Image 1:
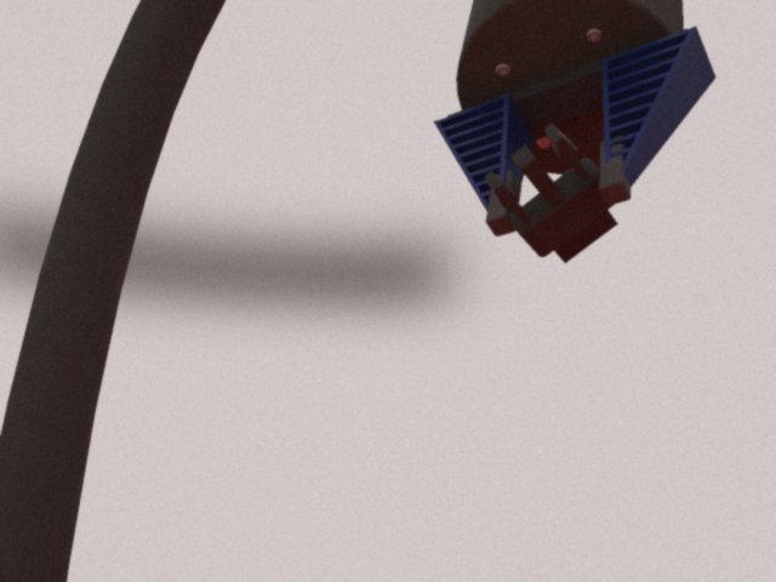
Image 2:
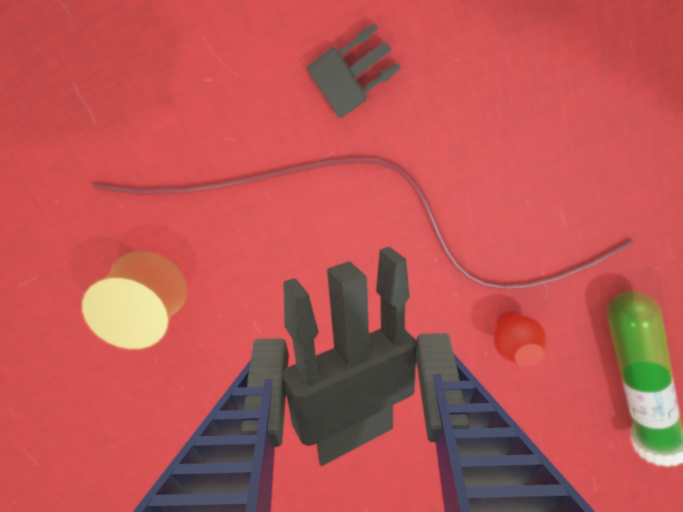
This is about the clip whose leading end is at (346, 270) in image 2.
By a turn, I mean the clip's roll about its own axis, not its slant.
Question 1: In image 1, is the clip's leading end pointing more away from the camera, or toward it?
toward

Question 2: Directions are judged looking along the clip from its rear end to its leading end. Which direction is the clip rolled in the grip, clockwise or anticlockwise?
clockwise

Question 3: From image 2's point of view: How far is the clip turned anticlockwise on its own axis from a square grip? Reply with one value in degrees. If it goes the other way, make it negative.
28
